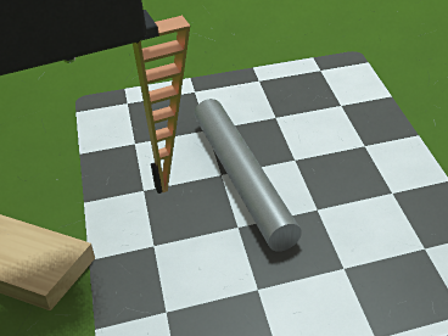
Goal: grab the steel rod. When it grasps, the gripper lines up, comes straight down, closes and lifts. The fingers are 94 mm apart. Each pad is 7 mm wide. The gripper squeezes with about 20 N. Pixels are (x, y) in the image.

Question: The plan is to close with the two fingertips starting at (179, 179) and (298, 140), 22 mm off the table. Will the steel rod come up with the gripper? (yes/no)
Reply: no
